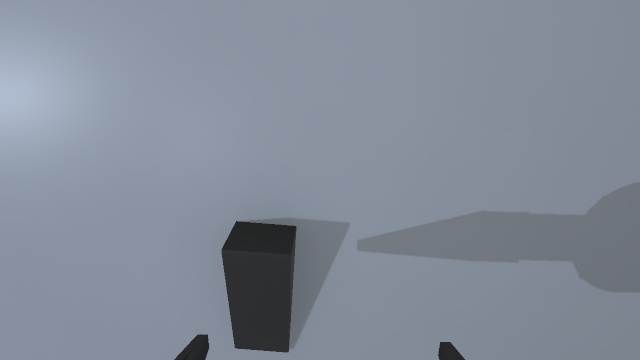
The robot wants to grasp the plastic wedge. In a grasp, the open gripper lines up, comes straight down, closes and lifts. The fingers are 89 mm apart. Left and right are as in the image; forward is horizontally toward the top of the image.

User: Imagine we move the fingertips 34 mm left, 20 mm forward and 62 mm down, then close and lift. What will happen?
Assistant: It's held firmly, and lifts cleanly.

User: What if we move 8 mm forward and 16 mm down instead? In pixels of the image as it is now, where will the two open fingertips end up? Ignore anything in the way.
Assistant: (217, 298) and (431, 304)

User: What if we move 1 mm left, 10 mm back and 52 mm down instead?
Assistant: (238, 284) and (409, 289)
